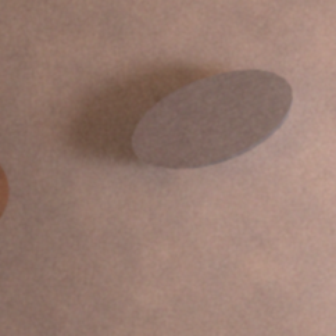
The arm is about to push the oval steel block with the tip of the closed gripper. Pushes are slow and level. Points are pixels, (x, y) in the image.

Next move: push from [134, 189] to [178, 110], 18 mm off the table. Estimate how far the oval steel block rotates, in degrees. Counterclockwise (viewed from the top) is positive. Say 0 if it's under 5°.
-26
